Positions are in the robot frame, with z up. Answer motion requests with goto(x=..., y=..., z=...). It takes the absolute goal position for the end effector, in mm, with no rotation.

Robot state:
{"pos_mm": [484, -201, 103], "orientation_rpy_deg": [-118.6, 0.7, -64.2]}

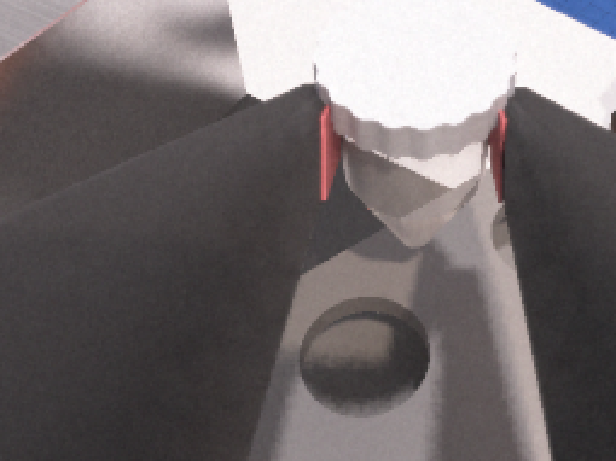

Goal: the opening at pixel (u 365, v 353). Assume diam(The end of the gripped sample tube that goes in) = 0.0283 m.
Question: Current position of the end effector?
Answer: [484, -201, 103]

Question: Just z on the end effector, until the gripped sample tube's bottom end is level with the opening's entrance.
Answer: goto(x=484, y=-201, z=83)
